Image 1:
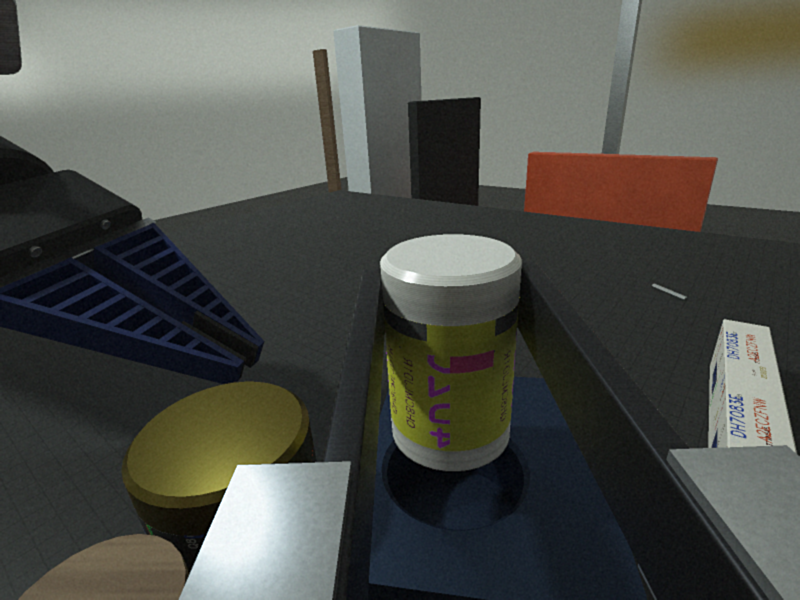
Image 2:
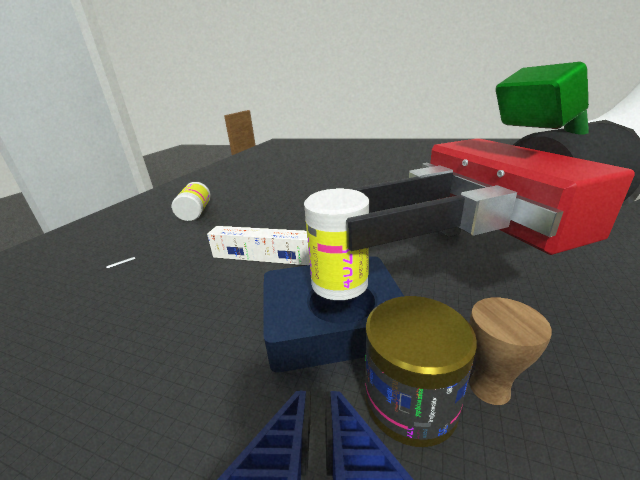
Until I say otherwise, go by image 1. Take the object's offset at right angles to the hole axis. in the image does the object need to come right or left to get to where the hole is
right

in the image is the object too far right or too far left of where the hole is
too far left

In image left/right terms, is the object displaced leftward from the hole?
Yes

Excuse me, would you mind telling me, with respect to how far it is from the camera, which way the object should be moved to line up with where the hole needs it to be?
Nearer the camera

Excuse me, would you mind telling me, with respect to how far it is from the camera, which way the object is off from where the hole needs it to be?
Too far from the camera

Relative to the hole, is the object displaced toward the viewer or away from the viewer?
Away from the viewer
